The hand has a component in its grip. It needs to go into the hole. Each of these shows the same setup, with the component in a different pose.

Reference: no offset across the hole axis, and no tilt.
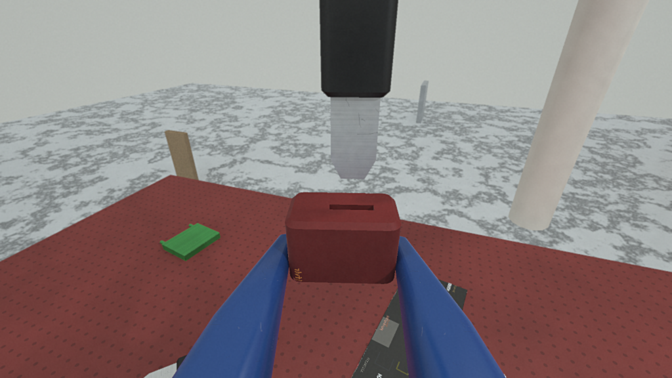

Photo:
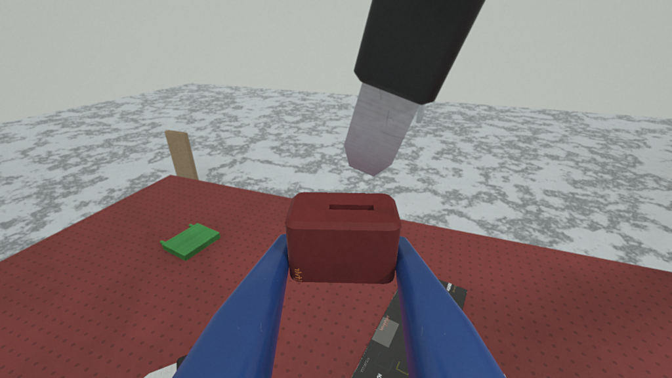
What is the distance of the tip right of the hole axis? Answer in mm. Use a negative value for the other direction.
3
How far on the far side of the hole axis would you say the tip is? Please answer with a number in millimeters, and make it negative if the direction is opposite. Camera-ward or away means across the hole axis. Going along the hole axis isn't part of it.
-9
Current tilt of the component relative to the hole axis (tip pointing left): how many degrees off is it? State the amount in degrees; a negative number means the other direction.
13.1
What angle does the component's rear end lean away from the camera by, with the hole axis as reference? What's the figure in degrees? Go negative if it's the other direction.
-17.2

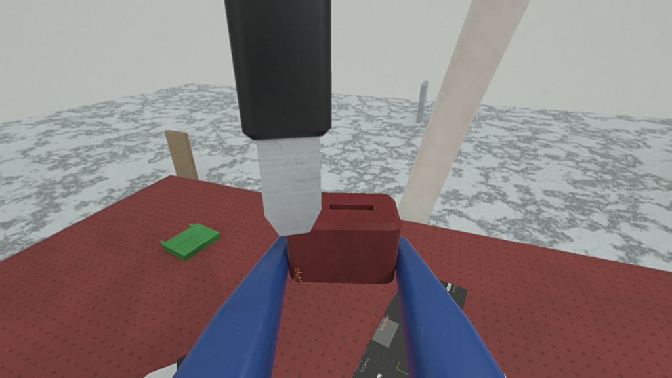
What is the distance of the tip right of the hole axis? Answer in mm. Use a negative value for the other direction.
-20
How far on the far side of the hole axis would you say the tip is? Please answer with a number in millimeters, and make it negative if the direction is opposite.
-28
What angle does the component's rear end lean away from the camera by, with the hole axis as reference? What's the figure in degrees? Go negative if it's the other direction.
2.7

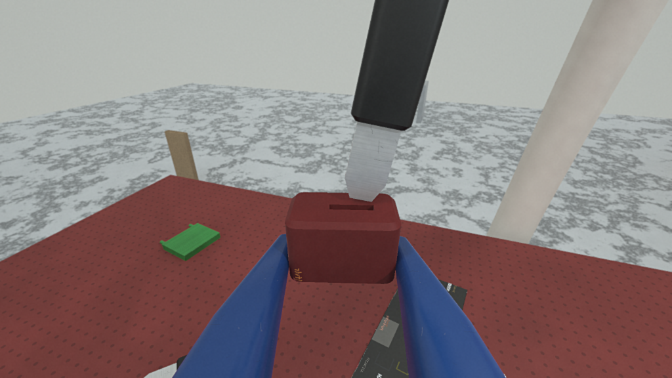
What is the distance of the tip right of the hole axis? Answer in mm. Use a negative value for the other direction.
3
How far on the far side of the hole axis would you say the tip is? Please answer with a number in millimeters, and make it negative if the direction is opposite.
3
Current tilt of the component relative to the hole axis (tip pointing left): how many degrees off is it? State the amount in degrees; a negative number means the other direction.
10.6
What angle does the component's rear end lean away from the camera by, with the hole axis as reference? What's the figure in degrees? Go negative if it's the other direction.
6.9

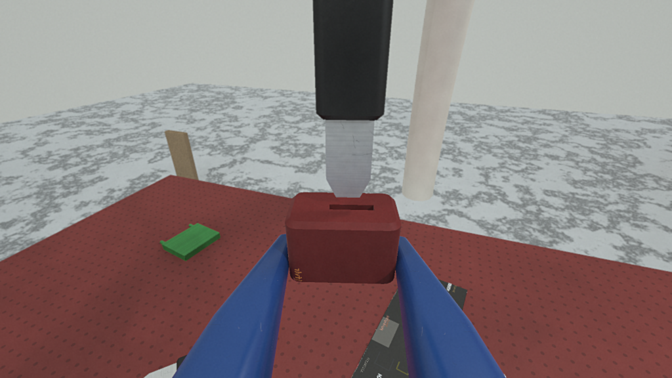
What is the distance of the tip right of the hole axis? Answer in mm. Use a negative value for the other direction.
-2
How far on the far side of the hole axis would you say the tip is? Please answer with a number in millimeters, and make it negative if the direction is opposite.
-2
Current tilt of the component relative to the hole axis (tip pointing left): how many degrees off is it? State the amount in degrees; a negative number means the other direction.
0.0
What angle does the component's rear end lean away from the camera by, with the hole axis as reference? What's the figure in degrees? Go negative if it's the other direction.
0.0

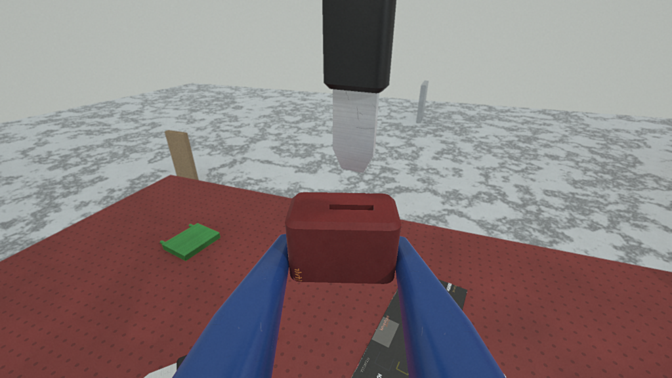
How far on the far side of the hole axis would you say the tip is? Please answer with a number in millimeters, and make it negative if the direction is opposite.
5
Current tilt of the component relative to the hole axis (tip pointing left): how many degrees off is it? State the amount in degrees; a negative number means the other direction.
0.0
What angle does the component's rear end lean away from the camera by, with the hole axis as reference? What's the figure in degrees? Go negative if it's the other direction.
0.0

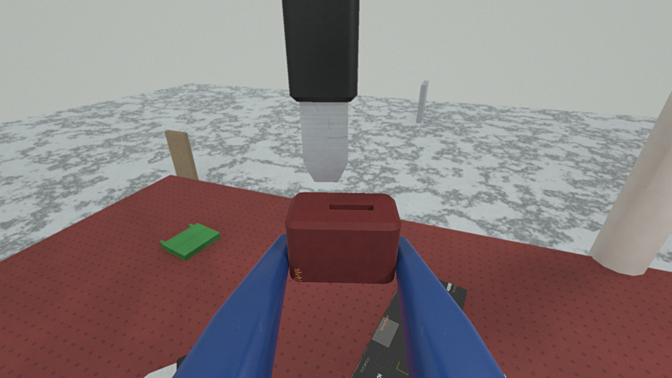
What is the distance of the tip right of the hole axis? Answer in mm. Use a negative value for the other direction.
-10
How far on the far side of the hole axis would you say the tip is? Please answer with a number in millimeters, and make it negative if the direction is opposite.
1
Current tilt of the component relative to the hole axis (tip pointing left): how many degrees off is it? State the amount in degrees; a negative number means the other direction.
-0.8
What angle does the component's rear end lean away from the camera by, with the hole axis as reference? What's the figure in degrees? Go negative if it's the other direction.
0.5

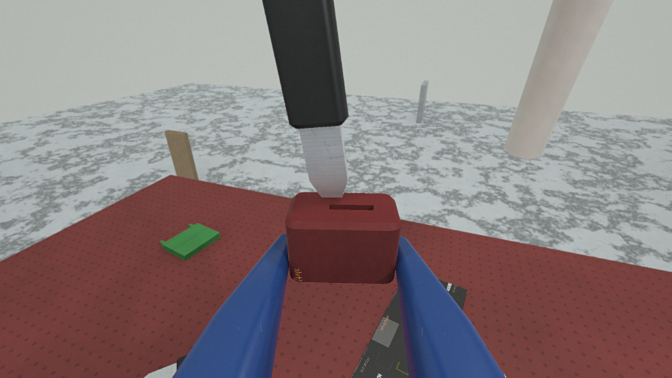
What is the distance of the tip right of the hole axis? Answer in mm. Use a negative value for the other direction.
-8
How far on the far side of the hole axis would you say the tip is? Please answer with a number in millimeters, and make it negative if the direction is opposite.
7
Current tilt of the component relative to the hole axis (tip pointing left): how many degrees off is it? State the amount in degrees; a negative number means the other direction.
-8.7
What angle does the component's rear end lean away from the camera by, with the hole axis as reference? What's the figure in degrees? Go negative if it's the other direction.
2.8
